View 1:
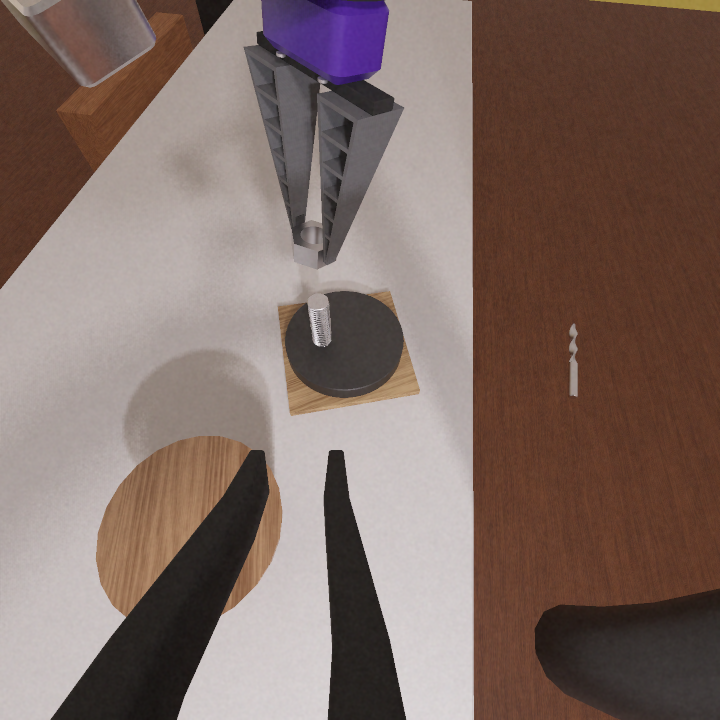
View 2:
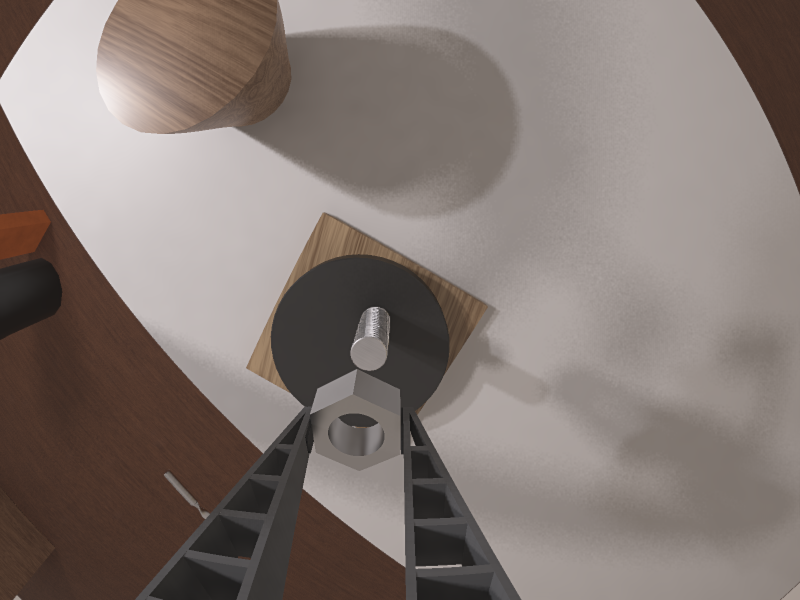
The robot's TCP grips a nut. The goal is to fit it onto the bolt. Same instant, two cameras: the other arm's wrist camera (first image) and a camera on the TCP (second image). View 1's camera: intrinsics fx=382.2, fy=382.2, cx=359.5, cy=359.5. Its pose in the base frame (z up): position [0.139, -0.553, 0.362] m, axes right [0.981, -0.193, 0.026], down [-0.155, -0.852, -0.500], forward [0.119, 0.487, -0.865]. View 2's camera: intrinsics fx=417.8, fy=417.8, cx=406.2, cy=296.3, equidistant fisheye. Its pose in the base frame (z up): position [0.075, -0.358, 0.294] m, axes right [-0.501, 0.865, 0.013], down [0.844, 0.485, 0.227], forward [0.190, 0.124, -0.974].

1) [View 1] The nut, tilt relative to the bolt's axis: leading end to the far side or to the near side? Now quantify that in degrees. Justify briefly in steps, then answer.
If it were straight, the nut would be seen about 46° from end-on
It's seen about 51° from end-on
Its rear end leans 51 - 46 = 5° to the far side, so its leading end points to the near side
=> near side, 5°
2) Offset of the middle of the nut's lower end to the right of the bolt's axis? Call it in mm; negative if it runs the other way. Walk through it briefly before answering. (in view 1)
Leading end at (313, 253), bolt at (318, 301)
Gap along the axis ≈ 56.7 mm
Pushed straight on, it lands at (318, 300)
Its miss has a component of 0.8 px right
Scale that way ≈ 1.12 px/mm
Offset = 0.8 / 1.12 = 0.7 mm
=> 0.7
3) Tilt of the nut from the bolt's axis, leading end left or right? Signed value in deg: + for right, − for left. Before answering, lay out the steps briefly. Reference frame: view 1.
Leading end at (313, 253)
10 mm back along its center line: (314, 243)
If it were straight, that would be at (312, 243)
The difference has a component of 1.5 px right
At about 1.34 px/mm, that's 1.5 / 1.34 = 1.1 mm
Its rear end leans asin(1.1 / 10) = 6° that way, so its leading end points left
=> -6
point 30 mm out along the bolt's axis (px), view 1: (315, 278)
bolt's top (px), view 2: (368, 354)
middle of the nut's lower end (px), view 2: (359, 408)
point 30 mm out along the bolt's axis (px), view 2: (363, 378)
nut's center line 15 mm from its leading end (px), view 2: (356, 432)
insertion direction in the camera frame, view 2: [-0.01, -0.23, 0.97]
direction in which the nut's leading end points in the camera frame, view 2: [-0.02, -0.36, 0.93]
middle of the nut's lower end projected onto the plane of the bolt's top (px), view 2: (369, 356)
